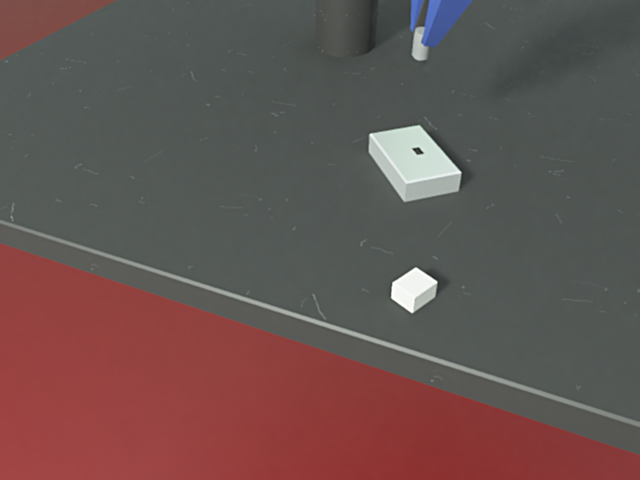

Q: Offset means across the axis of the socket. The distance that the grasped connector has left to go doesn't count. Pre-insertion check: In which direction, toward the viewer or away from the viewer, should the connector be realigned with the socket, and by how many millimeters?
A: Toward the viewer, 13 mm

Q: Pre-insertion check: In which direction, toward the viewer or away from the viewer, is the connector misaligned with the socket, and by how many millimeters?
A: Away from the viewer, 13 mm

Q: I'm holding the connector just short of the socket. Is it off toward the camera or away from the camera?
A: It's off away from the camera.

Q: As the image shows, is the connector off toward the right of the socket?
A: No
